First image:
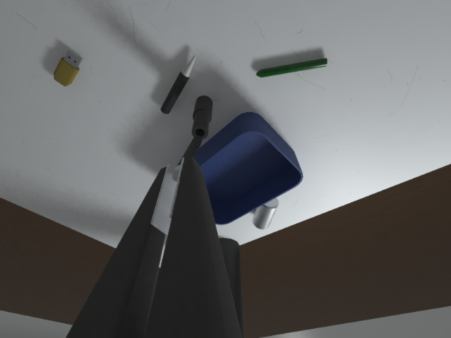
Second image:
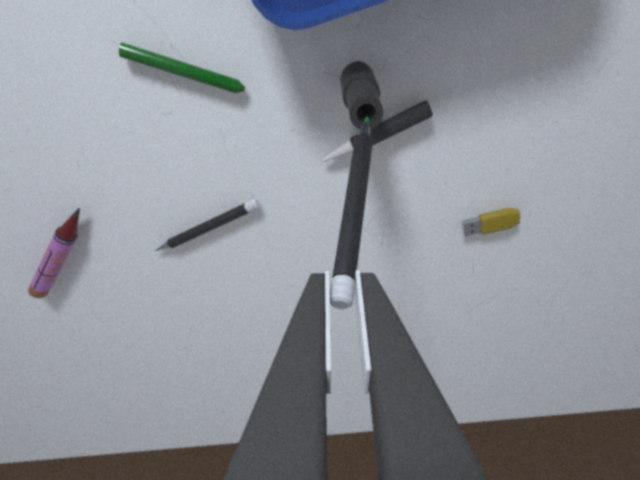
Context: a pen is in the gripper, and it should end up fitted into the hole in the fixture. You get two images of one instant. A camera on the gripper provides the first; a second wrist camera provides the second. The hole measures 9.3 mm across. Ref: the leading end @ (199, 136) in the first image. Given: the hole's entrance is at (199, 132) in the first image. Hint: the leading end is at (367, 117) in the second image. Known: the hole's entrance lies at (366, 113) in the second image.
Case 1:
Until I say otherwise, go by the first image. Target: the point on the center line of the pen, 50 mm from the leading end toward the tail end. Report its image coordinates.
(191, 152)

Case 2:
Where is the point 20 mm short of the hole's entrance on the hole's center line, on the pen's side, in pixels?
(197, 145)

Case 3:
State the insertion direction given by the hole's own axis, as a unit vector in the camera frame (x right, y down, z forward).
[-0.01, -0.67, 0.74]

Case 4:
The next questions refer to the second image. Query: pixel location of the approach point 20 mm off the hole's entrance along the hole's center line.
(370, 129)

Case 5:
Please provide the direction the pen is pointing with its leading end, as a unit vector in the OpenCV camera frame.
[0.16, -0.82, 0.55]

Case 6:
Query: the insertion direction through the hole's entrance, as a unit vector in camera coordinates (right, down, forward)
[0.01, -0.61, 0.79]

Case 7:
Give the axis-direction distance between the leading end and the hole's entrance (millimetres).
5.6 mm

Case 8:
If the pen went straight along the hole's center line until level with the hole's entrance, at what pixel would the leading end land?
(366, 113)

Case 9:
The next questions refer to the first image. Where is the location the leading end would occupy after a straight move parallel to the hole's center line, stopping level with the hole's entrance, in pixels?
(200, 132)

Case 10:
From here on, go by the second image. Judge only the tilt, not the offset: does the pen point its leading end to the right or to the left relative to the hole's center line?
right

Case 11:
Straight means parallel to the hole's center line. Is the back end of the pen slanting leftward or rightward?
It slants leftward.

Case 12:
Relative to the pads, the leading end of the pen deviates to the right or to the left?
right

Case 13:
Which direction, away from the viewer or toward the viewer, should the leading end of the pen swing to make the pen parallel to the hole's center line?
away

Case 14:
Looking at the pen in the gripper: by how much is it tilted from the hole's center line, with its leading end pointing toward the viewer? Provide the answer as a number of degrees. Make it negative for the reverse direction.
+14.9
